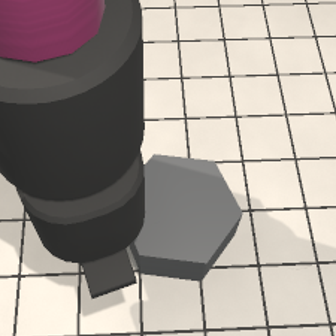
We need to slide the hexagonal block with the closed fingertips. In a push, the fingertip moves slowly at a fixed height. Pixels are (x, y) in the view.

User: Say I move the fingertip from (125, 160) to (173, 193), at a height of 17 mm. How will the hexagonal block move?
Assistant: It slides, and turns clockwise by about 25° (seen from above).
